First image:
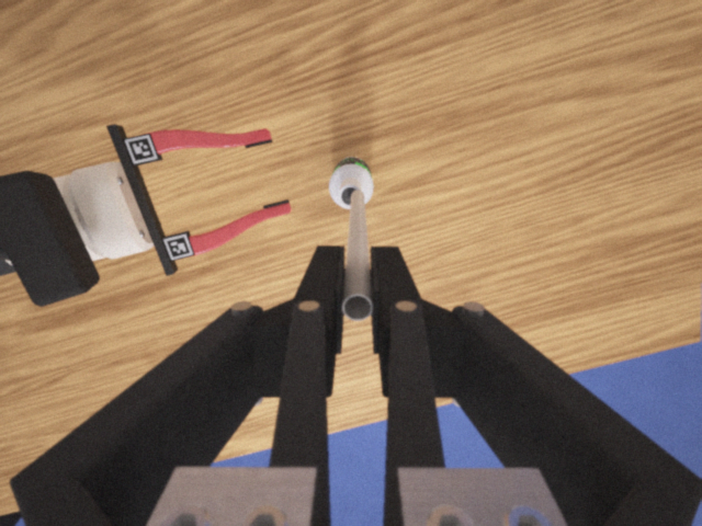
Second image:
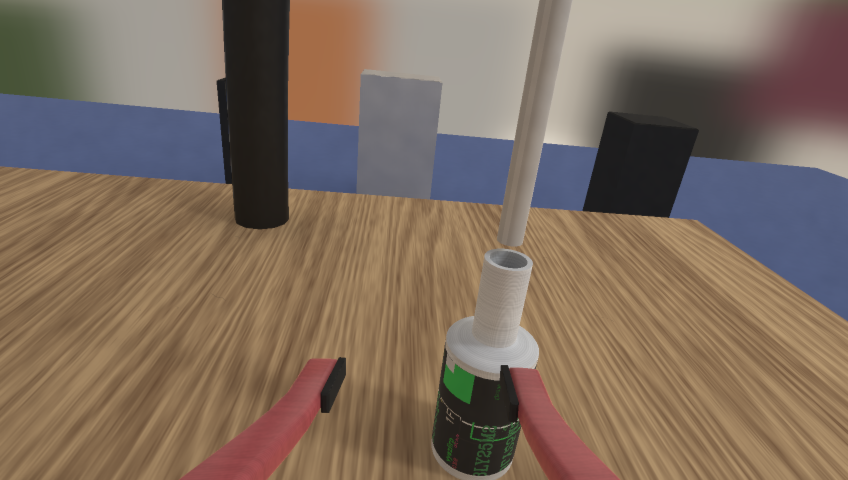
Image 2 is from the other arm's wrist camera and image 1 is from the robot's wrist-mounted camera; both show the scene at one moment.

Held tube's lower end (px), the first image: (357, 196)
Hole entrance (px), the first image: (350, 196)
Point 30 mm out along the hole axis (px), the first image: (349, 206)
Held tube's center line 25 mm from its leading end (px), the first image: (357, 204)
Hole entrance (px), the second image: (508, 259)
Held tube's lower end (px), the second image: (509, 240)
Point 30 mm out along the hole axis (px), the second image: (525, 174)
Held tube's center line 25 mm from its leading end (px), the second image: (523, 170)
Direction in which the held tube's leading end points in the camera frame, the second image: [-0.10, 0.90, 0.43]
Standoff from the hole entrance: 5 mm
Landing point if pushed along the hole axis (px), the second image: (507, 252)
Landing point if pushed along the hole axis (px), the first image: (357, 195)
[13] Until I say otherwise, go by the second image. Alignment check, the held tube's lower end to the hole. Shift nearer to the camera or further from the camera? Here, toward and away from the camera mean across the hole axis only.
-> Nearer
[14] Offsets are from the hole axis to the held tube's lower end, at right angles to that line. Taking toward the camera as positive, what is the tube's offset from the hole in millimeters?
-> -5 mm
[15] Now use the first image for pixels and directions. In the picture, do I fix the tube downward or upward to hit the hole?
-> Fix it downward in the picture.
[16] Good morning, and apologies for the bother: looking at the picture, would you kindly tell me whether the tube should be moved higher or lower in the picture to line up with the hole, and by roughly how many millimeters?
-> Lower, by 1 mm
